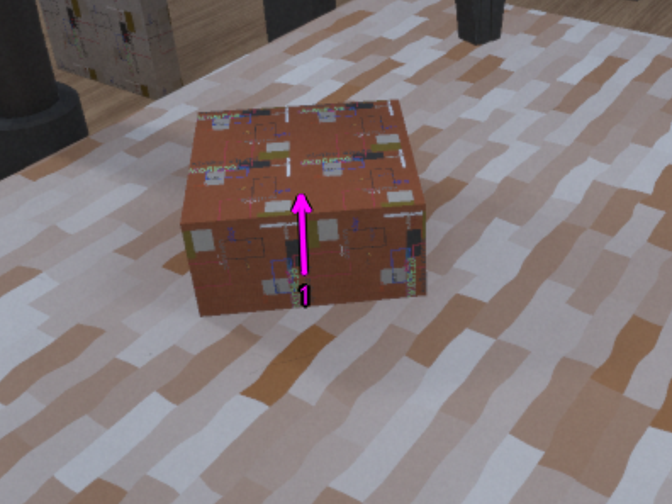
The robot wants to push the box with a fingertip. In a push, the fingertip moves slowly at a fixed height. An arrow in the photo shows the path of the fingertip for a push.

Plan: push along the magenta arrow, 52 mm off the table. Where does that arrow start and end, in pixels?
From [304, 272] to [301, 197]

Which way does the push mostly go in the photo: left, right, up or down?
up

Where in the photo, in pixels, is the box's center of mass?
[306, 199]

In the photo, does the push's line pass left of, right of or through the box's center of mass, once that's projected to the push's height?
Through it

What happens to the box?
It slides along with almost no turn.
